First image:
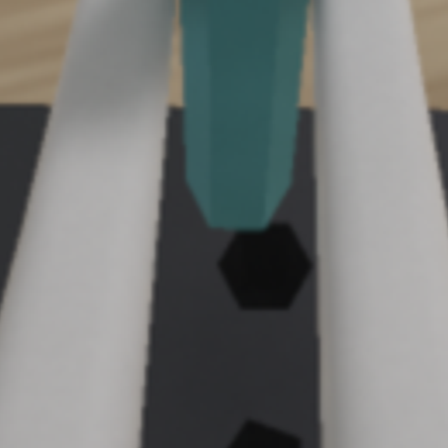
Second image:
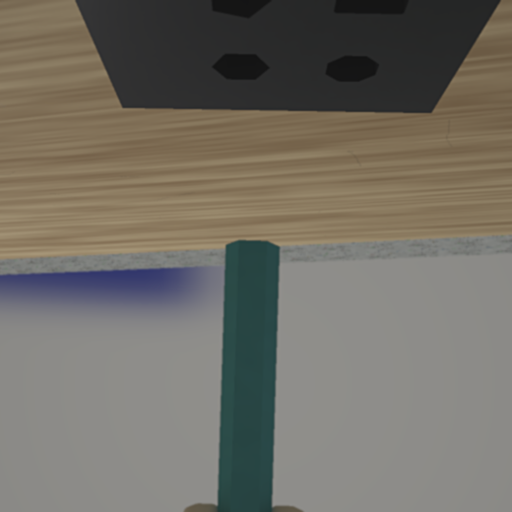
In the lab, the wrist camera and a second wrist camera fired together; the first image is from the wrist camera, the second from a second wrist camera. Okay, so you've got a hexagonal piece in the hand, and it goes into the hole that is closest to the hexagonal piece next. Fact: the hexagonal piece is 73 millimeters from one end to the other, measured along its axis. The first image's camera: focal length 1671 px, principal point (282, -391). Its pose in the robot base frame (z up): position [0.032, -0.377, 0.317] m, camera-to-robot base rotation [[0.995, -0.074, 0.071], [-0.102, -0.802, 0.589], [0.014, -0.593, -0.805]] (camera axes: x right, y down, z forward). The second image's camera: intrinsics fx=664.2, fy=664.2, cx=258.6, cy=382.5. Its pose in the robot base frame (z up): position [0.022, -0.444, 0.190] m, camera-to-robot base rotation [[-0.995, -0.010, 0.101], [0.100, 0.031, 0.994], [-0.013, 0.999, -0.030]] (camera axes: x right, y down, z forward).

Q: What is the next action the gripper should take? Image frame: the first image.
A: Move the hexagonal piece 2.6 mm right and 1.3 mm up in the image. Then push it straight in.
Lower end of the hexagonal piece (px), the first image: (238, 182)
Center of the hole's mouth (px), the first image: (265, 265)
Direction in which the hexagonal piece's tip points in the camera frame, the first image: [-0.03, 0.61, 0.80]
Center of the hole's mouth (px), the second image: (240, 67)
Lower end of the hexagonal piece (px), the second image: (252, 245)
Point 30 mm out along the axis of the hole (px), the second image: (238, 234)
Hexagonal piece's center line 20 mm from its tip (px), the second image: (249, 359)
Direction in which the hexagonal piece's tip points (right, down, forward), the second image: [0.03, -1.00, 0.01]
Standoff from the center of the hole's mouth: 32.3 mm
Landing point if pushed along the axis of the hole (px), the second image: (255, 63)
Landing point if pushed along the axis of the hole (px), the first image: (240, 278)
